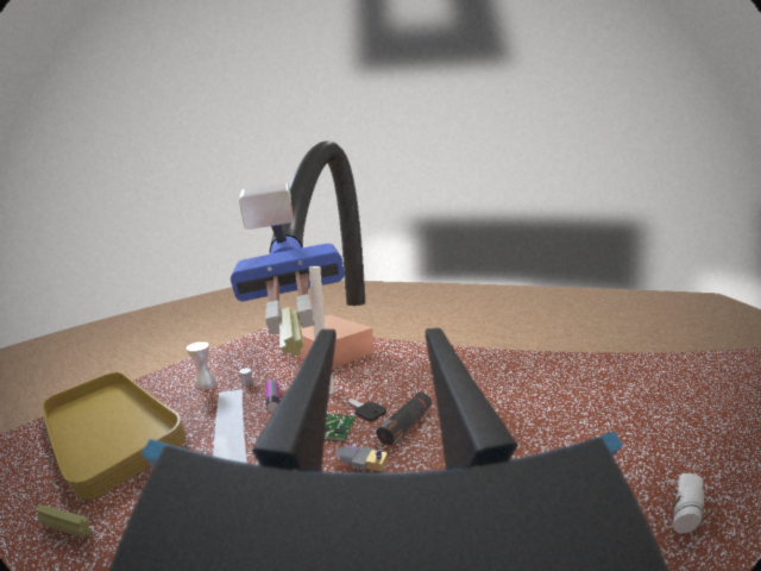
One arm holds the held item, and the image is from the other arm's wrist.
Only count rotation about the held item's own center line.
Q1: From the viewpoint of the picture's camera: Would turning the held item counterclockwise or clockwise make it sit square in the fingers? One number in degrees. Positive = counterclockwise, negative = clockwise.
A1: -12
